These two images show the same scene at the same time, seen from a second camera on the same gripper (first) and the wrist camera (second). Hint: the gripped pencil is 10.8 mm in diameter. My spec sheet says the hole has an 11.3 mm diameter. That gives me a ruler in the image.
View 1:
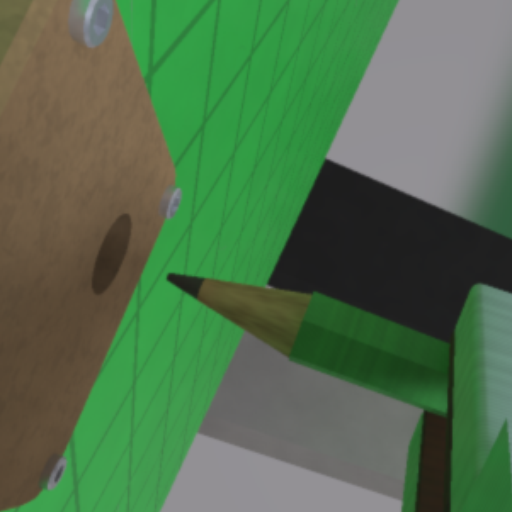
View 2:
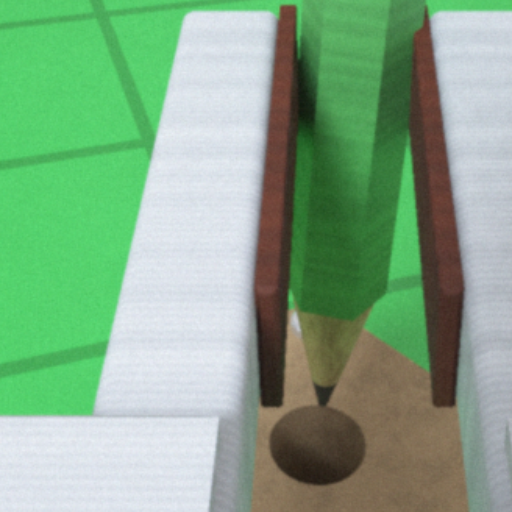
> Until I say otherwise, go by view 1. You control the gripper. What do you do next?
It's lined up and straight, so guide it straight in.
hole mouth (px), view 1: x=112, y=254
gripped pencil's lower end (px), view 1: x=167, y=276
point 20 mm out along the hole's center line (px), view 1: x=263, y=311
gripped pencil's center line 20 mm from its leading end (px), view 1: x=313, y=331
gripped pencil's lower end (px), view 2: x=322, y=402
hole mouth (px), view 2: x=317, y=443
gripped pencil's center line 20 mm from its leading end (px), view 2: x=336, y=271
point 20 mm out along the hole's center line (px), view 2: x=330, y=320
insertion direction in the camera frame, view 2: [-0.08, 0.84, 0.54]
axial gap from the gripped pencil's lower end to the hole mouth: 7.2 mm
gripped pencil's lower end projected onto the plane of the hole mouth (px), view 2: x=318, y=444
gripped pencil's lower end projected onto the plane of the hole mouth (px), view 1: x=111, y=255
